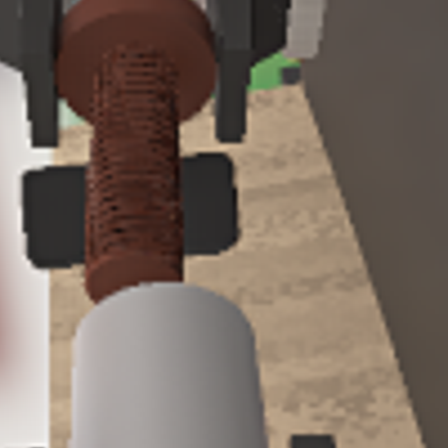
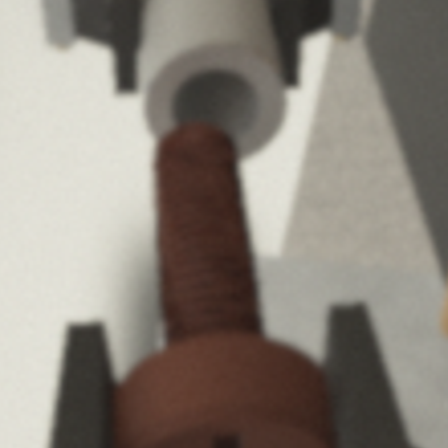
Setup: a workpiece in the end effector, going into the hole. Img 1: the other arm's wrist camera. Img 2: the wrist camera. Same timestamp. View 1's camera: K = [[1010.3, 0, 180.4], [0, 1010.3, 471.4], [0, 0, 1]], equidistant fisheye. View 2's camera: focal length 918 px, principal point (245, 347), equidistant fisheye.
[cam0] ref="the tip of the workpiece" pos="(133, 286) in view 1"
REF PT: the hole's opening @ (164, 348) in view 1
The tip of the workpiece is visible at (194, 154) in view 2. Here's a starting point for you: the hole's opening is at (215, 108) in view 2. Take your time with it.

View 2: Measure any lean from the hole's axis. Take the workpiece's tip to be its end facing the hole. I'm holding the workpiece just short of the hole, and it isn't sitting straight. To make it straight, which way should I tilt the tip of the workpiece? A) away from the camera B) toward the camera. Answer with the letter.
A
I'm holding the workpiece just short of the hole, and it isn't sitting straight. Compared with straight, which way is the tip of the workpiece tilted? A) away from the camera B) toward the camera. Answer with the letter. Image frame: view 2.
B
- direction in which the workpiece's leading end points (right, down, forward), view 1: [0.02, 0.87, -0.49]
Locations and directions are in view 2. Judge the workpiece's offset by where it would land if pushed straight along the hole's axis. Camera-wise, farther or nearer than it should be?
Farther
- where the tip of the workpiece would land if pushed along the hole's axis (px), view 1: (134, 333)
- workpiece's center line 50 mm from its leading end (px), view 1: (135, 83)
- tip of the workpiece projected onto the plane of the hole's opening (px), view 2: (192, 124)
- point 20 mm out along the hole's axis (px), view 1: (160, 260)
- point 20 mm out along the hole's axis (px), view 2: (222, 168)
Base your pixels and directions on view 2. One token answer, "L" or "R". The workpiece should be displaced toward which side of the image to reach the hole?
R
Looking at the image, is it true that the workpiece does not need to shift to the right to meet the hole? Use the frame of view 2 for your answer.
No
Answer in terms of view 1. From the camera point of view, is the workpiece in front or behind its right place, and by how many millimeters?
In front, 3.2 mm
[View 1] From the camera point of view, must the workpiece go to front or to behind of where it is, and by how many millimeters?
To behind, 3.2 mm
